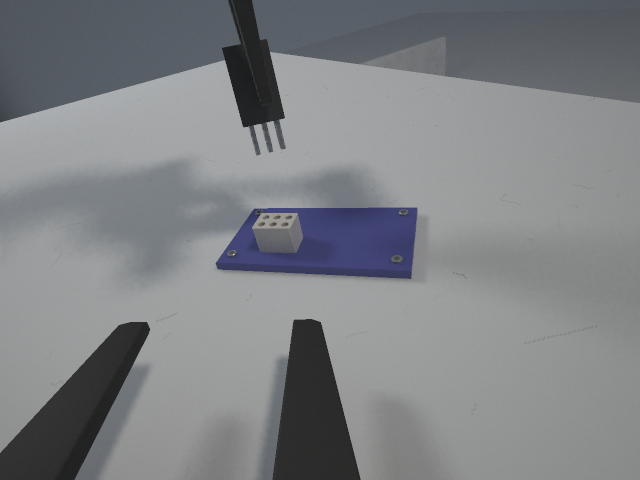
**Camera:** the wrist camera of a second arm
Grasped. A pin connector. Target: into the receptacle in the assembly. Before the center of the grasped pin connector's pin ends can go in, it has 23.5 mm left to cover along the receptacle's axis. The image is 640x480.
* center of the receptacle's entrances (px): (275, 220)
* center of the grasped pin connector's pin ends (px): (270, 151)
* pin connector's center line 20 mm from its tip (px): (257, 99)
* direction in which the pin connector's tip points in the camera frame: [0.20, 0.92, 0.34]
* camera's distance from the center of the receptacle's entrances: 15.6 cm
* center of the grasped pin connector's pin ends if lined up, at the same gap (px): (260, 167)

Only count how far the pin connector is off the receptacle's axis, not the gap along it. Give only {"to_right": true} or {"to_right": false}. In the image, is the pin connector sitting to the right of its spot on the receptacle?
{"to_right": true}

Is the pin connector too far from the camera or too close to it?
Too far from the camera, by 14 mm.

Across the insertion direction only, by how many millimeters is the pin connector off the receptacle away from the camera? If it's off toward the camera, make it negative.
+14 mm

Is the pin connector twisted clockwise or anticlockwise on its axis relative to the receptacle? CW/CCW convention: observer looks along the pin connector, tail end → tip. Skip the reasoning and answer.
anticlockwise

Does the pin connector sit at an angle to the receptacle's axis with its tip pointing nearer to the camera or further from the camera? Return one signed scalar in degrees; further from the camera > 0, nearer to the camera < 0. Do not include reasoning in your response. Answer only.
-16
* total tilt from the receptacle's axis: 16°
